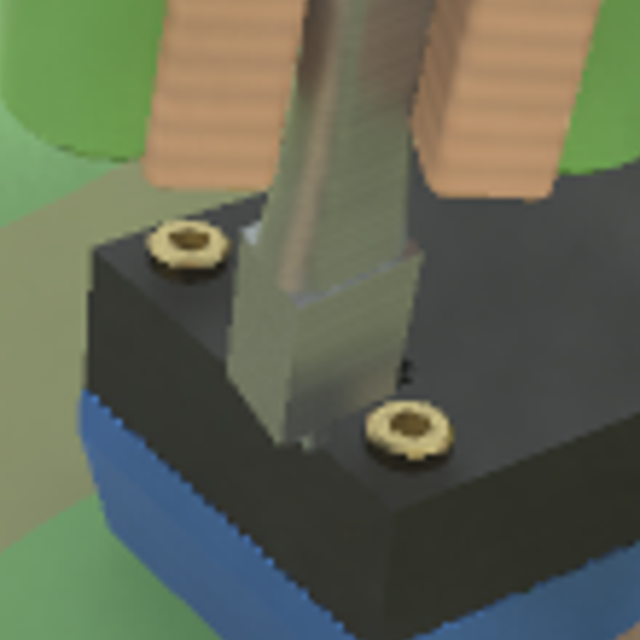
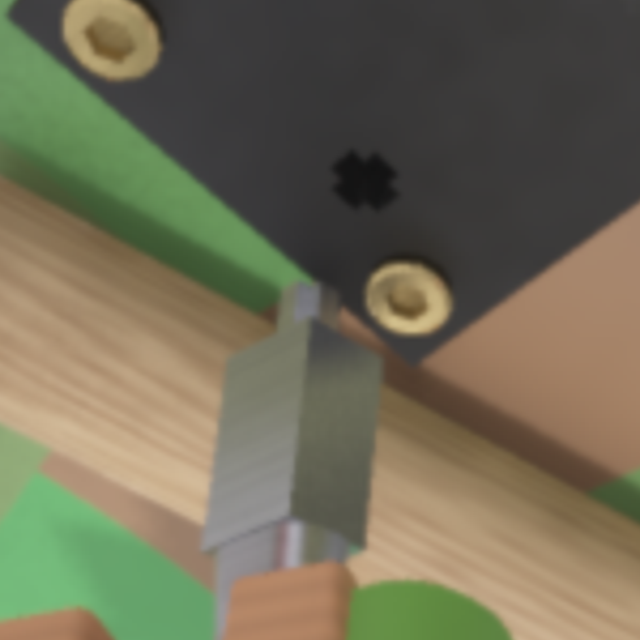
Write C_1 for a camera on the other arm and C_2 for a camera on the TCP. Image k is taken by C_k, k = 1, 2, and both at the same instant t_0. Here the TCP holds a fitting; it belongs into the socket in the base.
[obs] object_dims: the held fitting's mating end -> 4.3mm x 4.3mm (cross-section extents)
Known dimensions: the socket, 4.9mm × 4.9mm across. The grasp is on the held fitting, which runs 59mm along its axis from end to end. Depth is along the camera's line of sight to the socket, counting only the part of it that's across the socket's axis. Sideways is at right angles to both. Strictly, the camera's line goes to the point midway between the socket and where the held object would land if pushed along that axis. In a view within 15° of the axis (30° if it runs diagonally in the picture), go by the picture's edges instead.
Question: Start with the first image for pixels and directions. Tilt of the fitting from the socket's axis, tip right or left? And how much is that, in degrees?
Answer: 2 degrees left

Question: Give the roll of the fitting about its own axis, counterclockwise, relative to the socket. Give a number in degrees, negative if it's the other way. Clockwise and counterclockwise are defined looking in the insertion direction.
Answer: -3

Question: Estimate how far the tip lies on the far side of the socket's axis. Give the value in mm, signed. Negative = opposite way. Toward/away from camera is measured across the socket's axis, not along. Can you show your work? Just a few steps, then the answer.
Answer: The first image: tip at [304, 427], socket at [380, 369]
The second image: tip at [311, 295], socket at [365, 181]
Let g be the gap along the axis, d the offset away from the first image's camera, and s the offset to the right in the first image
s ≈ -5.1 mm
In the first image it looks -4.8 mm out along the axis: 0.82 g + 0.57 d + 0.01 s = -4.8
In the second image it looks 9.5 mm out along the axis: 0.55 g - 0.78 d - 0.28 s = 9.5
Solving: g = 0.9 mm, d = -9.7 mm
So: -9.7

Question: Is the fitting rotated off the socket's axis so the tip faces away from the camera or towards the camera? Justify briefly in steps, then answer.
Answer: If it were straight, the fitting would be seen about 54° from end-on
It's seen about 34° from end-on
Its rear end leans 54 - 34 = 20° towards the camera, so its tip points away from the camera
So: Away

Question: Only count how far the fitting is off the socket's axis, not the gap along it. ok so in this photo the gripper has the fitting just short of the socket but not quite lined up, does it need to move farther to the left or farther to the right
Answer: farther to the right

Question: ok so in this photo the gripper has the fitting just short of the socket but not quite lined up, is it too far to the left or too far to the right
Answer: too far to the left

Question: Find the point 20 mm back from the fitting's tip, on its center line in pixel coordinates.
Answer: [329, 259]

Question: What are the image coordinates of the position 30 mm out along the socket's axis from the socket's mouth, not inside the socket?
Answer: [427, 14]

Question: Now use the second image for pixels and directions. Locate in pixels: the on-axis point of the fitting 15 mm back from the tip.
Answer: [292, 466]

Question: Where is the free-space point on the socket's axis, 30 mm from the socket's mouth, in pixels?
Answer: [288, 446]

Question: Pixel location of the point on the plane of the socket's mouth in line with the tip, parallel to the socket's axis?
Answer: [313, 289]

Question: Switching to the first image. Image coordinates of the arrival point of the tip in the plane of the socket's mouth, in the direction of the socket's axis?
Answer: [303, 437]
